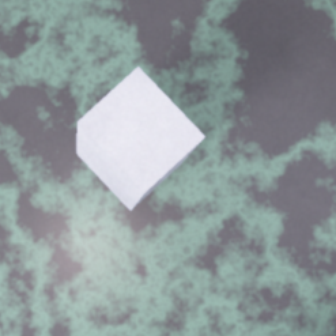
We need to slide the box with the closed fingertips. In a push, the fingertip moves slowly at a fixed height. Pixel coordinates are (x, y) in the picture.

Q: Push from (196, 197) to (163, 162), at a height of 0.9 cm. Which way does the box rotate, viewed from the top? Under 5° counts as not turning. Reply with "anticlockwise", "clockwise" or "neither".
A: anticlockwise
